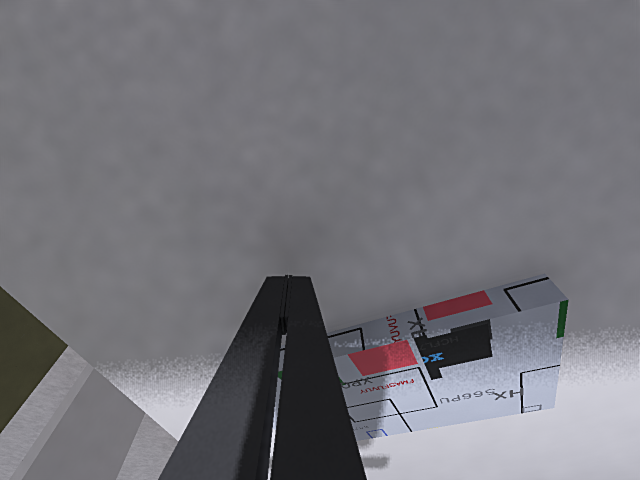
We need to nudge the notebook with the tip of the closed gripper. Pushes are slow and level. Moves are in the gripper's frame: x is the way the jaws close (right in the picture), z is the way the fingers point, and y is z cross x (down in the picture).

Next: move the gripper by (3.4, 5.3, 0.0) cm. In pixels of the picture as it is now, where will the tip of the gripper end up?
(370, 364)

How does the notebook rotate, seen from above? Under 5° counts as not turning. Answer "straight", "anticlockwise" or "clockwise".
straight
